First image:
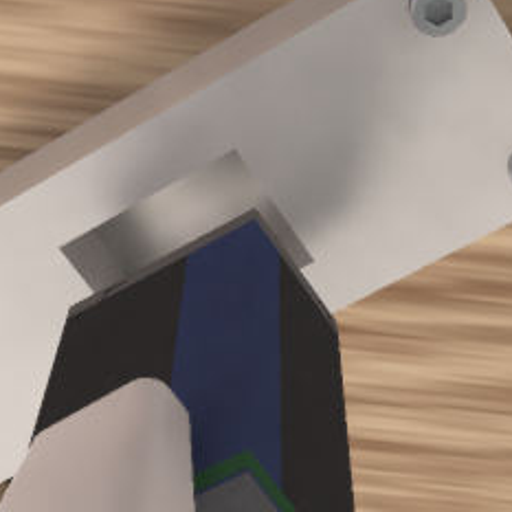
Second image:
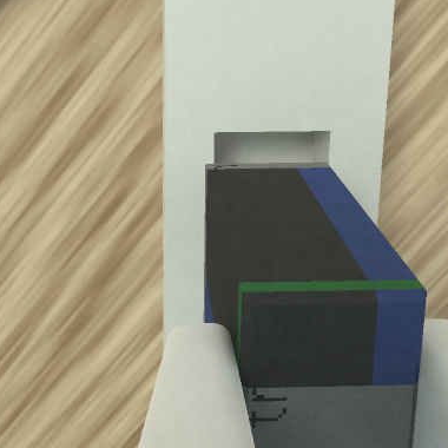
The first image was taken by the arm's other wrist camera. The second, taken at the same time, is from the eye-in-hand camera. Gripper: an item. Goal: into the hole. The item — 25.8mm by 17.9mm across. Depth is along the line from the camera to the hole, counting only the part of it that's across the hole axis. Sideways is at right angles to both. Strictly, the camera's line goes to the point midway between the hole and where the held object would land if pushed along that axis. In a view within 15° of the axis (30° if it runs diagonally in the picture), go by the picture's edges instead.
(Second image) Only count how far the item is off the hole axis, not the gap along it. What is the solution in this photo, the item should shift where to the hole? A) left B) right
B

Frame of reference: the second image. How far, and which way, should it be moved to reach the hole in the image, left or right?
3.0 mm right
